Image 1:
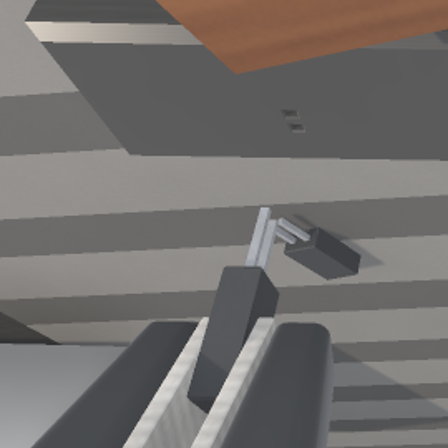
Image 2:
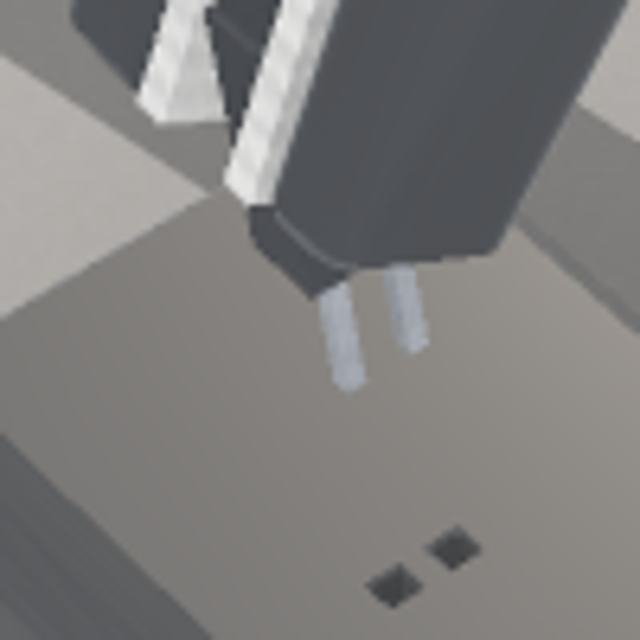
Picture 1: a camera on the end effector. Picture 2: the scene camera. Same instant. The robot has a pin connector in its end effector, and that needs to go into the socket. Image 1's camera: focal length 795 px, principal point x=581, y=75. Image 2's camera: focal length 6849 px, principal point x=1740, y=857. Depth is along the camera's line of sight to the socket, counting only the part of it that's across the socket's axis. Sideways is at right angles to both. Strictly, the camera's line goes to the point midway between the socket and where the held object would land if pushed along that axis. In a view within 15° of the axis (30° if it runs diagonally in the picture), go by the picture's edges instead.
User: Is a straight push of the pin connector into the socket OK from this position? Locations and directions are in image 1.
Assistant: Yes. It's lined up and straight, so push it straight in.

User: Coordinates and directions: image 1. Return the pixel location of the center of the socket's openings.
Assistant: x=293, y=121

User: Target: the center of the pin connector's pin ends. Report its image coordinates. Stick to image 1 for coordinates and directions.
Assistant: x=269, y=215

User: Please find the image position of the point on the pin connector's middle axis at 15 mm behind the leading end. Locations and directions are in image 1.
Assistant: x=239, y=329

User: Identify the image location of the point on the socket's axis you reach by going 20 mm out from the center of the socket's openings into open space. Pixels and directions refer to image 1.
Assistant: x=259, y=253

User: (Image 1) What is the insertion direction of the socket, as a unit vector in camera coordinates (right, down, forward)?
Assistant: [0.00, -0.80, 0.61]

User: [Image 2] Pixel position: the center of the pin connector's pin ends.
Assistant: x=381, y=362

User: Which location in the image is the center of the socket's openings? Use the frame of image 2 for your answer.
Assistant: x=424, y=567

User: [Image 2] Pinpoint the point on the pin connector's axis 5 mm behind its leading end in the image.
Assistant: x=367, y=288

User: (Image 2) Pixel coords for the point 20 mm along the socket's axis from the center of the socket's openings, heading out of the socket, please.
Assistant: x=369, y=281

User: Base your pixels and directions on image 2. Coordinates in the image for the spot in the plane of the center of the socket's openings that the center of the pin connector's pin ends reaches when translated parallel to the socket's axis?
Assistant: x=421, y=569

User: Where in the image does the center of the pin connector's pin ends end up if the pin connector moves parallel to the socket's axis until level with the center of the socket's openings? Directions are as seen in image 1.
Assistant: x=294, y=122

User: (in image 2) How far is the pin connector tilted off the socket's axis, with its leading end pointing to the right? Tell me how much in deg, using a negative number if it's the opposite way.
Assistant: 0
